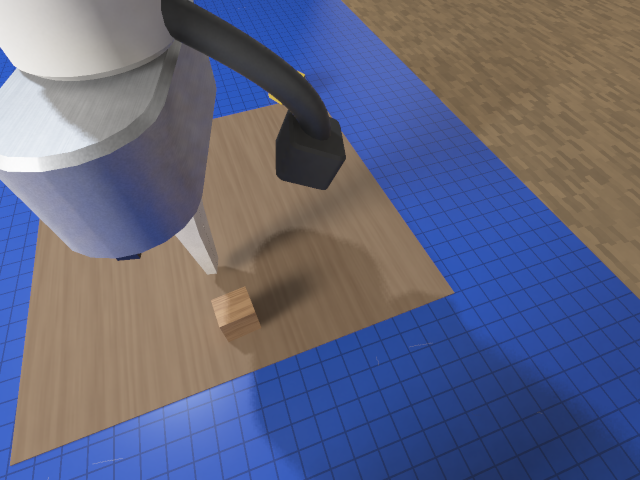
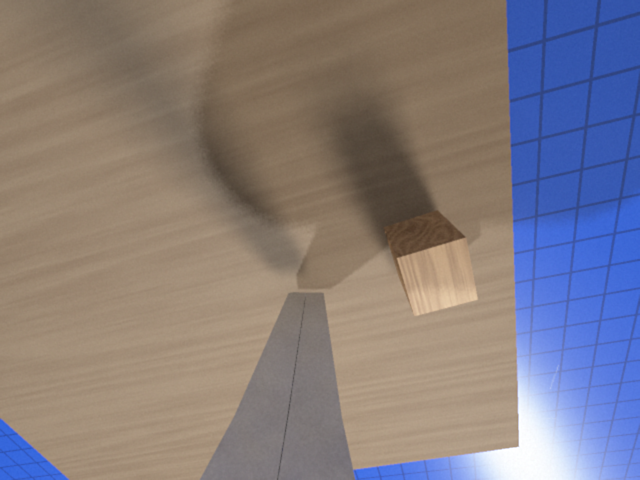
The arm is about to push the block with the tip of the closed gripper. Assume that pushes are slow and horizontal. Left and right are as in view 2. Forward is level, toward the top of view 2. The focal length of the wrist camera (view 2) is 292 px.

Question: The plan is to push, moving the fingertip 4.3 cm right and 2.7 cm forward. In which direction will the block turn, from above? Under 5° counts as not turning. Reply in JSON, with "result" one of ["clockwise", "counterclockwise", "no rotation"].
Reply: {"result": "clockwise"}
